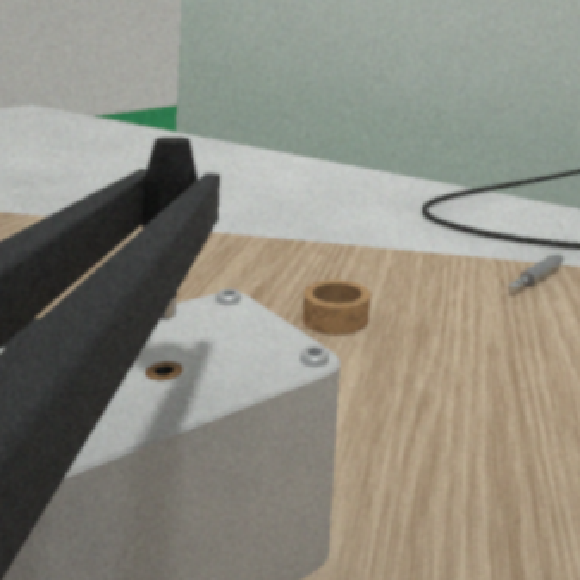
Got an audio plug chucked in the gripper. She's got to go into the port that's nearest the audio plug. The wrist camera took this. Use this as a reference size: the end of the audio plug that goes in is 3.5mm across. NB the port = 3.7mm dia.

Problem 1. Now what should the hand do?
It's lined up and straight, so push it straight in.
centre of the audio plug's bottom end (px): [166, 317]
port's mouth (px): [164, 371]
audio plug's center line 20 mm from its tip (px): [169, 214]
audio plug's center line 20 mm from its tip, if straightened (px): [170, 214]
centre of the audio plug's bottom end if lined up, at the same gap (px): [166, 317]
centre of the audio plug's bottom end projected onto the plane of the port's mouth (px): [164, 371]
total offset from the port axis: 0.0 mm
